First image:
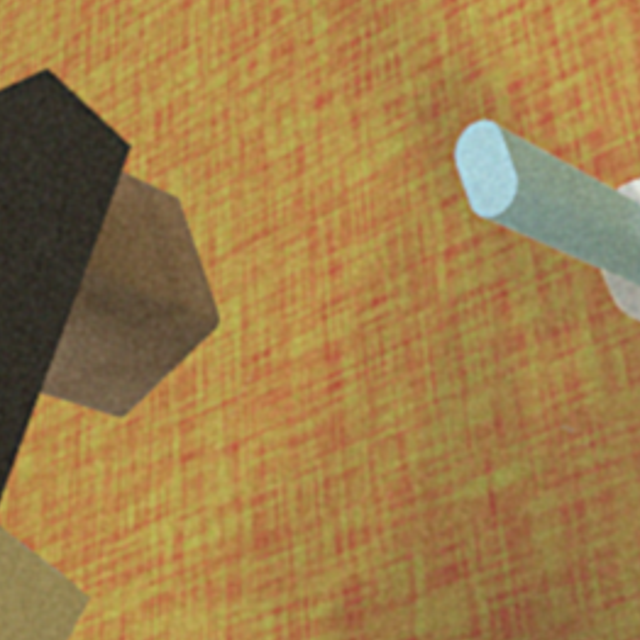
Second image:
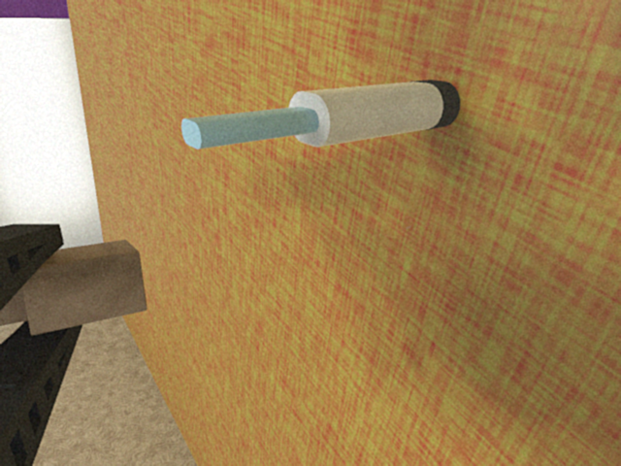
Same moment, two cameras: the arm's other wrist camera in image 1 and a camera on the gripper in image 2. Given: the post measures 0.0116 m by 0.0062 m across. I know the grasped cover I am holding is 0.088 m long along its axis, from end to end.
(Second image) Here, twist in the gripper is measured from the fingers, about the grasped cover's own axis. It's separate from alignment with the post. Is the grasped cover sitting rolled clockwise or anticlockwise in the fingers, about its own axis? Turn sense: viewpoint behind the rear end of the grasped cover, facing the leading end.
anticlockwise

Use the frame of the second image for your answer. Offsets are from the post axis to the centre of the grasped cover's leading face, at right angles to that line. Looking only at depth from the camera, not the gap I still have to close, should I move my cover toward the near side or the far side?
Toward the near side.

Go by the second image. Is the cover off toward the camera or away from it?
away

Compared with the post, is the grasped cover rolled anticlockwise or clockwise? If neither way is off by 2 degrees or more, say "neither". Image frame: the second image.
anticlockwise

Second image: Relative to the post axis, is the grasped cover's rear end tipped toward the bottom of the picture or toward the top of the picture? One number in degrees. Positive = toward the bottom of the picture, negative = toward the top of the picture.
-5

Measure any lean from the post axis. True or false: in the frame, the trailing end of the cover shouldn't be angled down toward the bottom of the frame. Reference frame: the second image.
False

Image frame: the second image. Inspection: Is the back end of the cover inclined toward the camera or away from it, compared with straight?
The back end is inclined 4° away from the camera.
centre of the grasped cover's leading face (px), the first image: (151, 303)
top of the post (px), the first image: (485, 167)
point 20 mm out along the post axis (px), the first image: (352, 102)
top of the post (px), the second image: (191, 133)
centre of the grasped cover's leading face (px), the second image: (136, 272)
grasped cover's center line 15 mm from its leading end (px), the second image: (65, 285)
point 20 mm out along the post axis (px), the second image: (101, 144)
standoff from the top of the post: 0.0179 m
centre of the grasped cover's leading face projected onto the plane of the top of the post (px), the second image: (207, 253)
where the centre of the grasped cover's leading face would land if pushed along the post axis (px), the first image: (287, 337)

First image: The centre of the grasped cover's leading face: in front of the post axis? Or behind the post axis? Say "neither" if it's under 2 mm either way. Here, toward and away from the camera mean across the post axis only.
behind

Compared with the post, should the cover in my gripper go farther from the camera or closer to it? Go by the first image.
It should go closer to the camera.

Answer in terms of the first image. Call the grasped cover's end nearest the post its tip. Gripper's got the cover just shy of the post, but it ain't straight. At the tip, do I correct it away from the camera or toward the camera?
Away

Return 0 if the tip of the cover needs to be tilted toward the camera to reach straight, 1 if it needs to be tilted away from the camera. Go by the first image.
1
